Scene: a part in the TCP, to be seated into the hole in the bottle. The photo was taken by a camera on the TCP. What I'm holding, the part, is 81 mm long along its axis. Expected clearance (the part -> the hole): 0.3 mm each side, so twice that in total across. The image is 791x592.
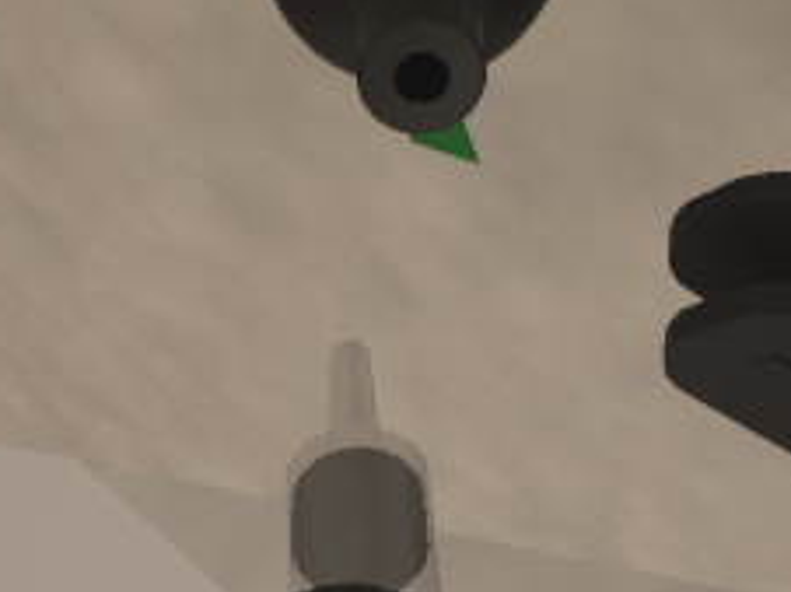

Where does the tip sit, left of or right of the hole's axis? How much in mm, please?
left, 7 mm
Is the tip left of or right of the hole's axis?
left
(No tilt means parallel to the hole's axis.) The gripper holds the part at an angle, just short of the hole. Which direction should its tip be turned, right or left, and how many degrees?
Right, 1.8 degrees
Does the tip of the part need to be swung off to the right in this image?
Yes.
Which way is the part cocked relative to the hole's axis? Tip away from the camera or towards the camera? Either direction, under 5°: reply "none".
none
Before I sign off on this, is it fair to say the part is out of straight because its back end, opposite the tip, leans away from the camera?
No
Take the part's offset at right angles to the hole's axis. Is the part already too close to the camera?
No
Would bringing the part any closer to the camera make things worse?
No
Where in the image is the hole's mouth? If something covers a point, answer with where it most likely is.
(421, 78)
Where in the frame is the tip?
(350, 356)
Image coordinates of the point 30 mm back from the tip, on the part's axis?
(362, 575)
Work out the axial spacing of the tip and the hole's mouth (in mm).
14 mm
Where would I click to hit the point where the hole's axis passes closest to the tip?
(427, 161)
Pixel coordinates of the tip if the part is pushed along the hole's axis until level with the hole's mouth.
(349, 268)
